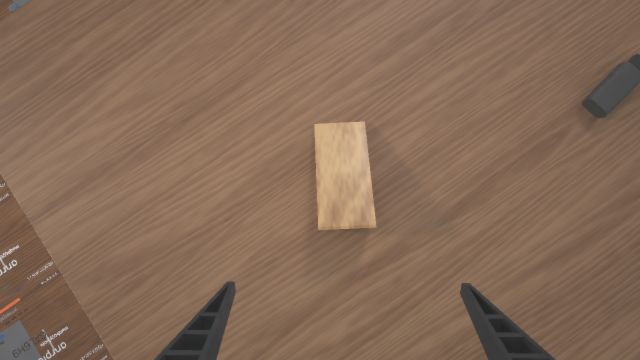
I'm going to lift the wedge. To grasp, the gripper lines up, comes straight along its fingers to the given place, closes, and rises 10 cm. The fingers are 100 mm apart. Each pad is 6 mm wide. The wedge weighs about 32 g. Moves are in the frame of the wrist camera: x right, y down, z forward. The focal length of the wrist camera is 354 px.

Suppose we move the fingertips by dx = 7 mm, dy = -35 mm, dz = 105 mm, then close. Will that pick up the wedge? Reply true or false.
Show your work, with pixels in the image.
Open fingertips: [278, 196] and [413, 197]
Their height above the table: 8 mm
Way in: clear.
The fingers overlap it by 25 mm from their tips.
Width at the pads: 39 mm
Once gripped, the pads press on it head-on.
Weight: about 32 g
Center of mass: [343, 187]
The pads can hold that.
Answer: true

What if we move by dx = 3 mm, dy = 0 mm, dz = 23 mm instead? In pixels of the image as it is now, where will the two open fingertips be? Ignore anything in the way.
[251, 273] and [448, 274]

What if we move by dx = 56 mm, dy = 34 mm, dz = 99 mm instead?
[344, 292] and [483, 293]

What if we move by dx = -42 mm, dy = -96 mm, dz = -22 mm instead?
[112, 54] and [374, 53]

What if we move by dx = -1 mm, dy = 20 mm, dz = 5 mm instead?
[236, 327] and [455, 328]
